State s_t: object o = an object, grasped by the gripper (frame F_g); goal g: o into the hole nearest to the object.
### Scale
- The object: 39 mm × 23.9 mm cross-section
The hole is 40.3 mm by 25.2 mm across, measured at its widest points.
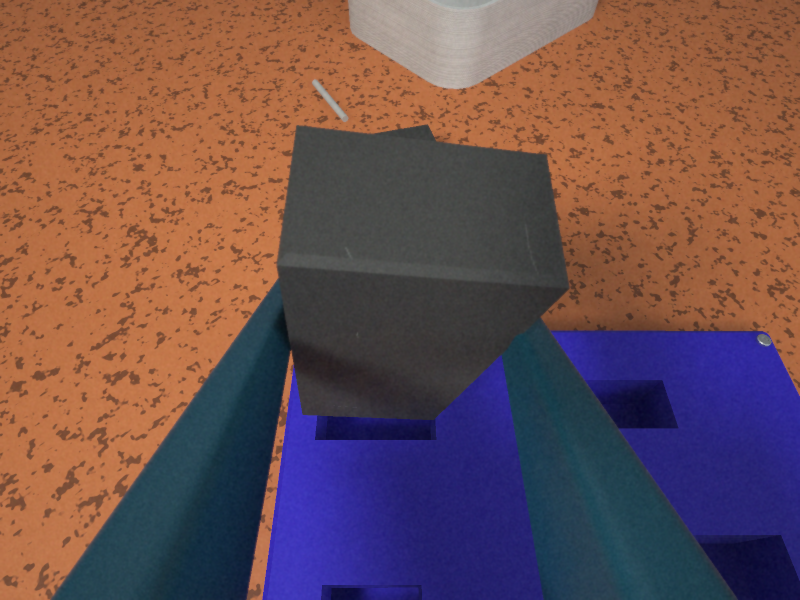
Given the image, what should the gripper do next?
Swing the object's tail end 7 degrees left and 8 degrees away from the camera, pivoting on its leading end. Shift the object 1.3 mm right. Then guide it straight in.
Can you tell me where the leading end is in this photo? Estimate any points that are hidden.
(370, 379)
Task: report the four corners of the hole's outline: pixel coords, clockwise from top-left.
(321, 369), (433, 370), (436, 439), (314, 439)
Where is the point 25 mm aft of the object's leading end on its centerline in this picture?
(378, 352)
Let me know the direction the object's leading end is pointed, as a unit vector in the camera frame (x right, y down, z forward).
[-0.15, 0.43, 0.89]
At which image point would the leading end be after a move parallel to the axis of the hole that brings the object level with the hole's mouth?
(372, 402)
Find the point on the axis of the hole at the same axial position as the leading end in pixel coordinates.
(374, 380)
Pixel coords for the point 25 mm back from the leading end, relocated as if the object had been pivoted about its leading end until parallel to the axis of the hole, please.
(366, 341)
